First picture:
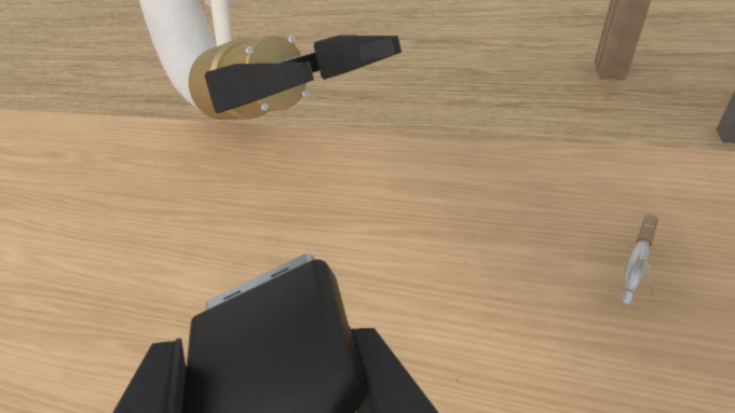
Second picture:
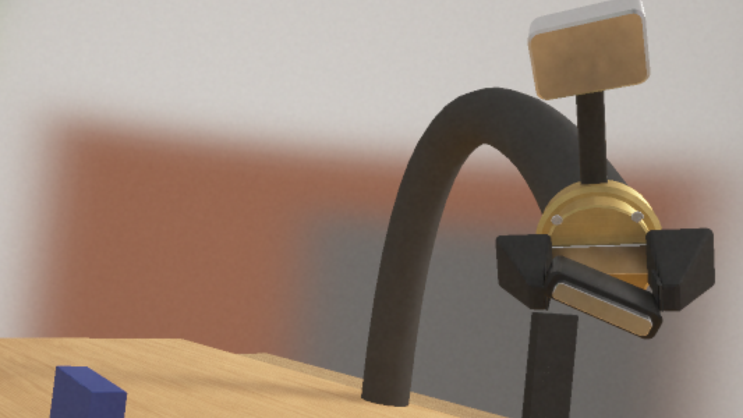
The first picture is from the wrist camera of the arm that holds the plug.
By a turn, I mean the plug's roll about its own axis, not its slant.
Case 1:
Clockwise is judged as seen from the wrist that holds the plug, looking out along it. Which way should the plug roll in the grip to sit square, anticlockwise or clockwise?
Clockwise

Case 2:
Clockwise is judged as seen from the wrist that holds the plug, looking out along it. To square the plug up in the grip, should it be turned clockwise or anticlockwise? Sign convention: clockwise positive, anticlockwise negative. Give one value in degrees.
27

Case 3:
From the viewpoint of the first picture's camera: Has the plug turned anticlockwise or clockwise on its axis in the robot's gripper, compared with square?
Anticlockwise

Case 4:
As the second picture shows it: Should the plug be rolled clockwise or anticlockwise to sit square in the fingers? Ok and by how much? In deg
Anticlockwise, 27°
